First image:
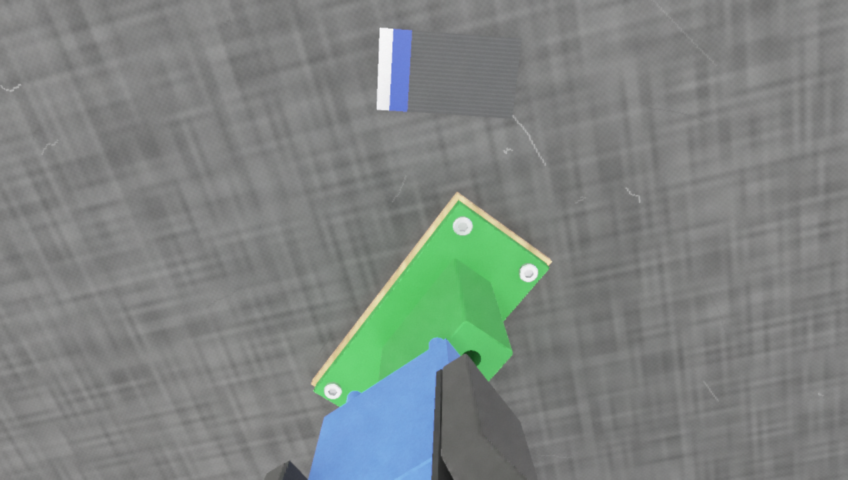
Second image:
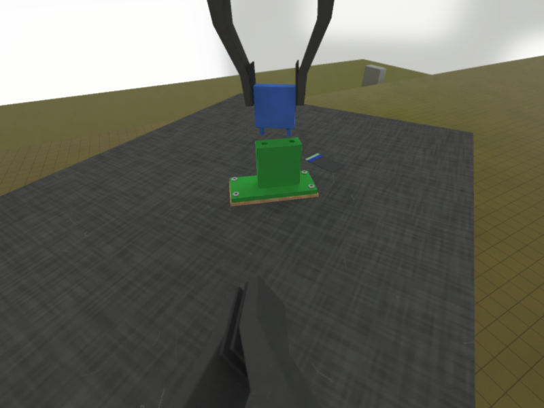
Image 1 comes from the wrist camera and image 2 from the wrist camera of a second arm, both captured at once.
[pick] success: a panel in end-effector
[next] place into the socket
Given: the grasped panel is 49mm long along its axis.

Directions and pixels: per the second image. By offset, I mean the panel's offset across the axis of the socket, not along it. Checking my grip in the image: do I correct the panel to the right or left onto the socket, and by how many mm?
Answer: Right, 3.1 mm

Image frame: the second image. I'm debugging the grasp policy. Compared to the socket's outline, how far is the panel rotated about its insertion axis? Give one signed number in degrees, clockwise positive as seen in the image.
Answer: 17.6°

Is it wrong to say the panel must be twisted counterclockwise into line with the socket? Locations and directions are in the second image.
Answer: No

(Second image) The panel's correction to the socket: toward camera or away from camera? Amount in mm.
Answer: Toward camera, 14.7 mm.

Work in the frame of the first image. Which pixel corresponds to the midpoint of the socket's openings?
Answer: (440, 394)

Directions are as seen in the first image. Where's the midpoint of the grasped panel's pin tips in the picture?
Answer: (395, 370)

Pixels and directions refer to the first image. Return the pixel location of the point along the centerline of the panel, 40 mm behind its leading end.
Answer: (388, 477)

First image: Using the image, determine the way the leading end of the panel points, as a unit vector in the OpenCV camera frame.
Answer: [-0.01, -0.34, 0.94]

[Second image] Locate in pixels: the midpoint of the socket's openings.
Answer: (278, 142)

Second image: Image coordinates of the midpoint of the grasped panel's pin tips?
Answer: (275, 135)

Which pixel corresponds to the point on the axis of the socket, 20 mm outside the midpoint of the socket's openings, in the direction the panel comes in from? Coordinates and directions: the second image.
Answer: (278, 122)

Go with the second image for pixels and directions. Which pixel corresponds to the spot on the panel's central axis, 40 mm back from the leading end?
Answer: (275, 95)

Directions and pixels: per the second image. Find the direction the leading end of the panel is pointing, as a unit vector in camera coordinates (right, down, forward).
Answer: [0.01, 0.78, 0.62]

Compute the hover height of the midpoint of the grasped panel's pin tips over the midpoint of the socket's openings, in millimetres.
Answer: 1.2 mm

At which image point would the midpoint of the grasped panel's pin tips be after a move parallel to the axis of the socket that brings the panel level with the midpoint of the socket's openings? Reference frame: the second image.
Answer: (275, 136)

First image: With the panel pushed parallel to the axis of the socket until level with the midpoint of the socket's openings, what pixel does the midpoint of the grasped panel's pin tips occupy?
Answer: (395, 368)
